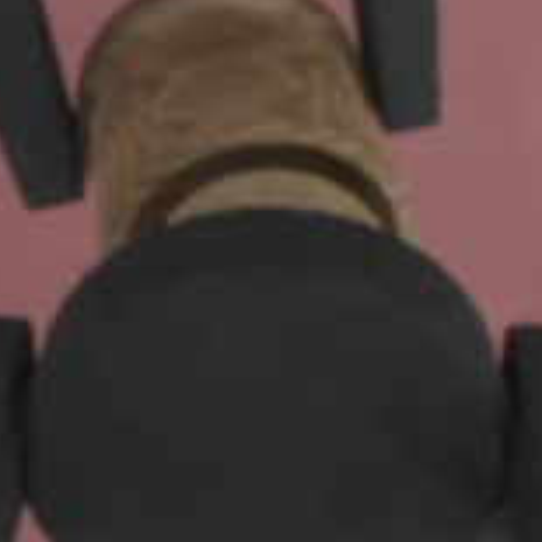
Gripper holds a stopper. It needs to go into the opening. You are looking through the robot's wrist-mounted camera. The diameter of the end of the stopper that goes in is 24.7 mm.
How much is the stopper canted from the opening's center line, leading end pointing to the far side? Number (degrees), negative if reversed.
+2

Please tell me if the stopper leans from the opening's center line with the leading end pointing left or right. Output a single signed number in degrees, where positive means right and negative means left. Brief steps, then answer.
Leading end at x=273, y=272
20 mm back along its center line: x=269, y=433
If it were straight, that would be at x=315, y=432
The difference has a component of 44.9 px left
At about 13.84 px/mm, that's 44.9 / 13.84 = 3.2 mm
Its back end leans asin(3.2 / 20) = 9° that way, so its leading end points right
Final answer: +9

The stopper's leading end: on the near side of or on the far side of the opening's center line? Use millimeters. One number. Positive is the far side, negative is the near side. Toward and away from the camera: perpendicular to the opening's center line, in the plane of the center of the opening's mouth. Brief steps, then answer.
Leading end at x=273, y=272, opening at x=263, y=264
Gap along the axis ≈ 4.6 mm
Pushed straight in, it lands at x=265, y=242
Its miss has a component of 20.2 px to the near side
Scale that way ≈ 8.98 px/mm
Offset = 20.2 / 8.98 = 2.2 mm
Final answer: -2.2
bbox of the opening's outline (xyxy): [119, 141, 400, 373]
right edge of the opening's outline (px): x=398, y=228
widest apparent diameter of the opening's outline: 284 px
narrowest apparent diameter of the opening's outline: 227 px
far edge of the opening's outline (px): x=290, y=367
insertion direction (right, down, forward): [-0.21, -0.50, 0.84]
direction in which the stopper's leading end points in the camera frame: [-0.05, -0.50, 0.86]
